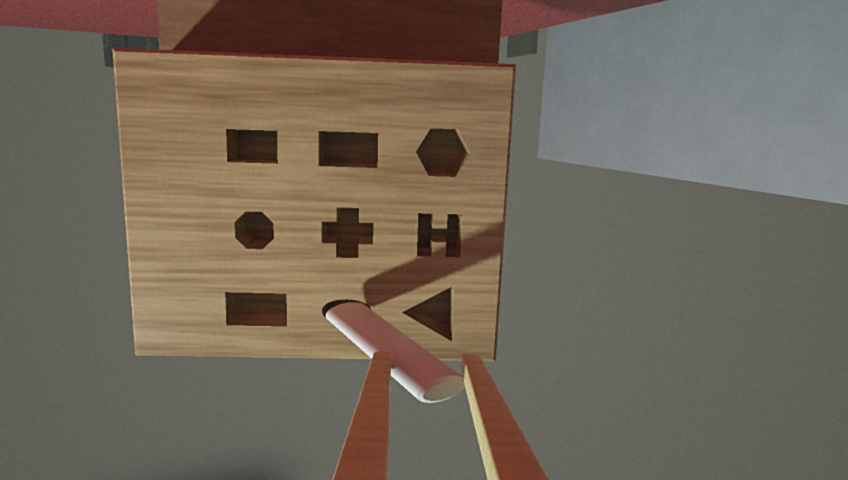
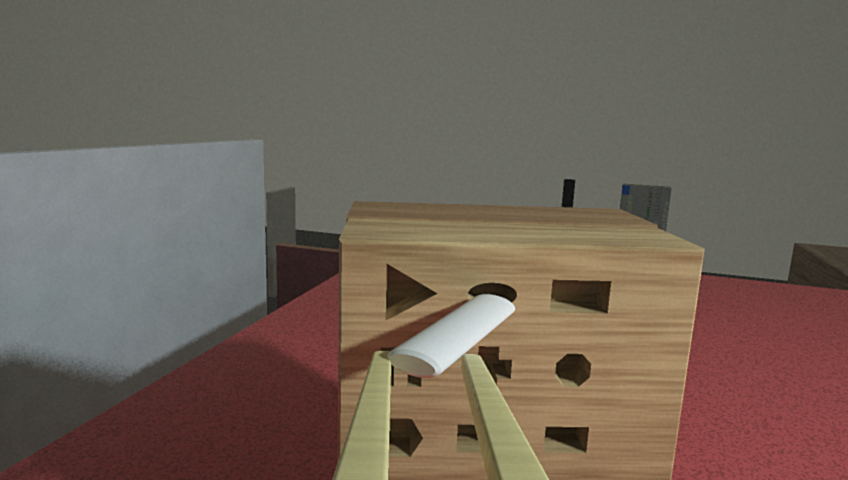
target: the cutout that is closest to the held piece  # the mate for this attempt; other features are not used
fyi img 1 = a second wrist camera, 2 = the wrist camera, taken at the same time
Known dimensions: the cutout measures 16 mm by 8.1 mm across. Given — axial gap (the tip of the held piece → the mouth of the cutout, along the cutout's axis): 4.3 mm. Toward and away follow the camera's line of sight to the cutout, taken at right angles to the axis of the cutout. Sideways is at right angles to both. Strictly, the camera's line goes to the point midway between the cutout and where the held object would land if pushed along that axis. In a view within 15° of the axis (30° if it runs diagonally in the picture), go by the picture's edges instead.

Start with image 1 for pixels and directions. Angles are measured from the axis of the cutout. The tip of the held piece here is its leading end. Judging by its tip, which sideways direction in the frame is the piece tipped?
Left
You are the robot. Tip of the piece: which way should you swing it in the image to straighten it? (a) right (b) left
a
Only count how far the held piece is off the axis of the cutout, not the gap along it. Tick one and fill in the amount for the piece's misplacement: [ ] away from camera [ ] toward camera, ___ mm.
Toward camera, 2 mm
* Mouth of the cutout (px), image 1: [346, 311]
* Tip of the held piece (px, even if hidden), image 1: [345, 311]
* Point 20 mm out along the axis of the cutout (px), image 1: [340, 335]
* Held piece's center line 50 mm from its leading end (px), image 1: [433, 381]
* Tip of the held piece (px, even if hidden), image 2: [494, 304]
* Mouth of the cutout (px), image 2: [492, 294]
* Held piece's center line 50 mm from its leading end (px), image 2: [421, 357]
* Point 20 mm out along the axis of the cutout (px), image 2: [504, 317]
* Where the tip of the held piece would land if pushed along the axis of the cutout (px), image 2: [492, 299]
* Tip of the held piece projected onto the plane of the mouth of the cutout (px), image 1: [346, 306]
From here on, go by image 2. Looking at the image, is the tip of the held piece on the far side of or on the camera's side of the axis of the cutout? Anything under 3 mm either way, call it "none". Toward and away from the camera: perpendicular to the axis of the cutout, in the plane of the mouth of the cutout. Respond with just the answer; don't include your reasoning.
none
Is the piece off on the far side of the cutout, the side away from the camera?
Yes
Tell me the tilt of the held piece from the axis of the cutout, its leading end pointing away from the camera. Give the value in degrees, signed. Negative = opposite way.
+17
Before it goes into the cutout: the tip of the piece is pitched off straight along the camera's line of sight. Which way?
Away from the lens
